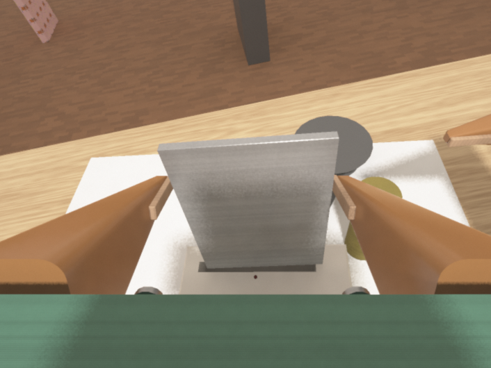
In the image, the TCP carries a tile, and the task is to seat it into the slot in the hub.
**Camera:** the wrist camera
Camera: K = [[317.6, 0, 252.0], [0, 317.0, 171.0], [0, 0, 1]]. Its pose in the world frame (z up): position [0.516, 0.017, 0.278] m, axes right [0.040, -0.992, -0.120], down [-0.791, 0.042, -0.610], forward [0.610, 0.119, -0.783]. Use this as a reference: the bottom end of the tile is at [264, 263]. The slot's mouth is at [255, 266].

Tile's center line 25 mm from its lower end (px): [260, 238]
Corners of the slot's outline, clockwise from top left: [199, 261], [315, 260], [316, 271], [197, 272]
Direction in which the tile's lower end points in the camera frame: [0.10, 0.69, 0.72]
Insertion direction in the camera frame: [0.12, 0.61, 0.78]
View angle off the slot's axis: 22°
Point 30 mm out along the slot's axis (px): [248, 242]
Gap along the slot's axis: 0.0022 m
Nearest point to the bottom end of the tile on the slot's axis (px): [255, 265]
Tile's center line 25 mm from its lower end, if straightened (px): [259, 243]
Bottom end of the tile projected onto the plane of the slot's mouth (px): [264, 264]
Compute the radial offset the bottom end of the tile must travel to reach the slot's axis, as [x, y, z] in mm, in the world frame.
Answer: [-0.9, 4.7, 0.0]
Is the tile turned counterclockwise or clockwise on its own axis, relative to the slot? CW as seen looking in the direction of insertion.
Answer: Counterclockwise
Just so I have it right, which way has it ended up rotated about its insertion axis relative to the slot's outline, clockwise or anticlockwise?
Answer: Anticlockwise
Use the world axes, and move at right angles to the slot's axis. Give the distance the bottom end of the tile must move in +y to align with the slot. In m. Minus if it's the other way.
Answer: 0.0047
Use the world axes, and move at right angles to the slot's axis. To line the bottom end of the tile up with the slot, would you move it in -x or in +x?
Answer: -x
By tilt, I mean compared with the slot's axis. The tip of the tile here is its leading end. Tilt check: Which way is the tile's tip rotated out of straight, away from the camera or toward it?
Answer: The tip is rotated 5° toward the camera.
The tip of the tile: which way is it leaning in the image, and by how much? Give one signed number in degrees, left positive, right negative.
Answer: 3°
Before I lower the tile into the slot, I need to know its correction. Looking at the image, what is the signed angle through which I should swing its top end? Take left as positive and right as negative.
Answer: 3°
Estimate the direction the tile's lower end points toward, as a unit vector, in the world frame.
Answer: [-0.10, 0.02, -0.99]
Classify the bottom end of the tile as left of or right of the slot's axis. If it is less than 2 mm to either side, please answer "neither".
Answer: Right
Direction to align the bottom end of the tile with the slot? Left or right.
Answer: Left
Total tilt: 6°
